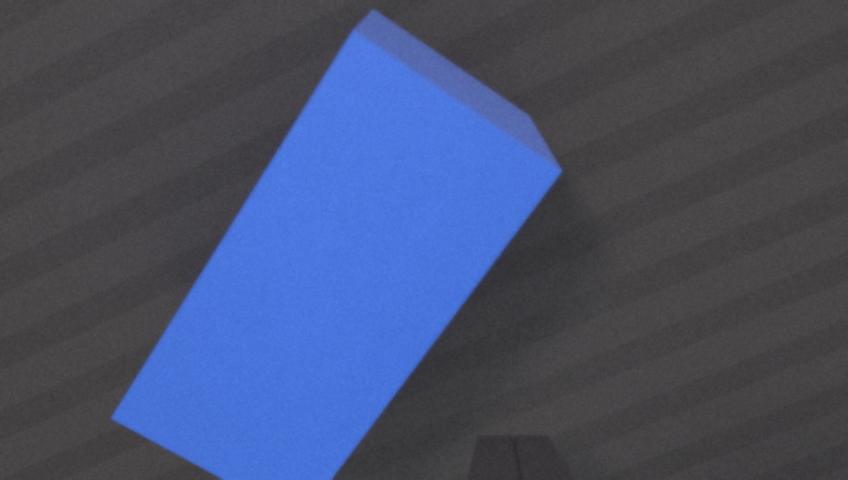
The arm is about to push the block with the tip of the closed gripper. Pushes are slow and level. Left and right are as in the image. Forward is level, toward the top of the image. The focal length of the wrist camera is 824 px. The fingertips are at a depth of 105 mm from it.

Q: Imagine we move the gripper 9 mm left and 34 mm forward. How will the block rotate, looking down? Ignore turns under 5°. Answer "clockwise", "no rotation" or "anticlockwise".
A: anticlockwise
